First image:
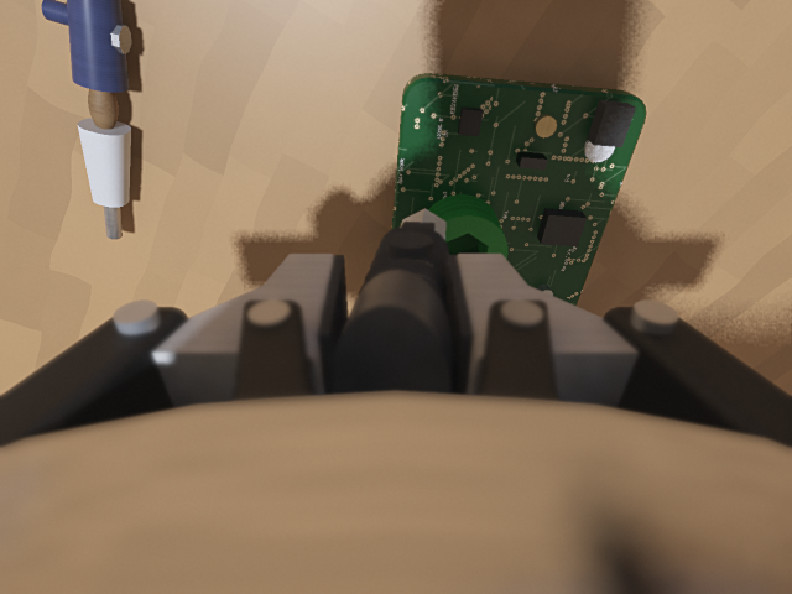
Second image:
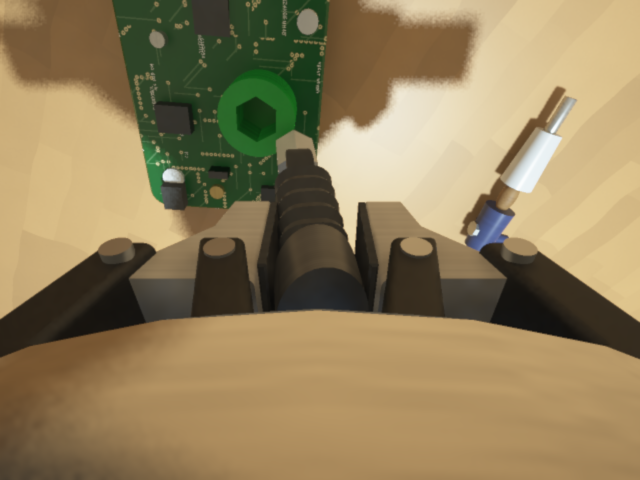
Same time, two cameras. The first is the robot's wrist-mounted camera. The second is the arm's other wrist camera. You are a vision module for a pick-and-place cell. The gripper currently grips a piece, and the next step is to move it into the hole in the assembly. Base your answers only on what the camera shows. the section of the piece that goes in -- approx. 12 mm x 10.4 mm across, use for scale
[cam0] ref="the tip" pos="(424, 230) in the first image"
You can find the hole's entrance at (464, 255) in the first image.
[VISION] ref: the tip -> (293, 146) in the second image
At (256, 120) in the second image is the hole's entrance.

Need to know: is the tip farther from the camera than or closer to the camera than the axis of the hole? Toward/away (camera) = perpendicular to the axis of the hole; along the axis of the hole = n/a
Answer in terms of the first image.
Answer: Closer
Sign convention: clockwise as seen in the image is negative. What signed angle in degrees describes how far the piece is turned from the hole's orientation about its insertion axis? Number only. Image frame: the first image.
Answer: 4.5
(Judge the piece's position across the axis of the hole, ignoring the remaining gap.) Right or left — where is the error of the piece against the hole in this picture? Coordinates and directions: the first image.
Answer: Left
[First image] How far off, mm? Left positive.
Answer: 8.8 mm
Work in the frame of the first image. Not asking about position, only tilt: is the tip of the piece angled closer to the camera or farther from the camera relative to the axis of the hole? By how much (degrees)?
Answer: Farther, 8.1 degrees
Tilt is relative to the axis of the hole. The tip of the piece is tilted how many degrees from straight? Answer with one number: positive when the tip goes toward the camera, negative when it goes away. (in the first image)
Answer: -8.1°
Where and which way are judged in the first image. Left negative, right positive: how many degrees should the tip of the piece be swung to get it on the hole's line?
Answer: -5.1°
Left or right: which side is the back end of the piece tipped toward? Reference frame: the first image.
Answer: Left
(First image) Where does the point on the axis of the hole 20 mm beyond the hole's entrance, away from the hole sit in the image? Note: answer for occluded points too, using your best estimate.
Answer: (474, 300)
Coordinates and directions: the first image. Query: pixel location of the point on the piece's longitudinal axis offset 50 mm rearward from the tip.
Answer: (401, 341)
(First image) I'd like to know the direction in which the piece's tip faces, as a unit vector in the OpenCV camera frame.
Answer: [0.12, -0.47, 0.87]
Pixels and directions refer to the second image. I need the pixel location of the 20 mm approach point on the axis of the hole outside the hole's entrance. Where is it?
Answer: (245, 144)
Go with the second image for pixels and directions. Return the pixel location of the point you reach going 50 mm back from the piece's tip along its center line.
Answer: (313, 267)
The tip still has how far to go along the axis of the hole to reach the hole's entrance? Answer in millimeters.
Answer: 1.0 mm
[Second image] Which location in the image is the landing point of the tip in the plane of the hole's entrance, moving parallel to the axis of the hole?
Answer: (294, 145)
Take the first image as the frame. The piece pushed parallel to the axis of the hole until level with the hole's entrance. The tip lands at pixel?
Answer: (424, 228)
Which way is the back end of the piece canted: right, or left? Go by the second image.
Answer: It's canted right.
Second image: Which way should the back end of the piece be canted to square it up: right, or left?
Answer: It should be canted left.
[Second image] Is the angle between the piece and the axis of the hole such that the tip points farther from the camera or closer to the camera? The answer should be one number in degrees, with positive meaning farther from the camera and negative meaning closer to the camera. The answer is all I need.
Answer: -4.4
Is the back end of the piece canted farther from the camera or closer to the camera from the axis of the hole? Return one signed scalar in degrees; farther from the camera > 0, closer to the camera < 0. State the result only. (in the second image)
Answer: 4.4
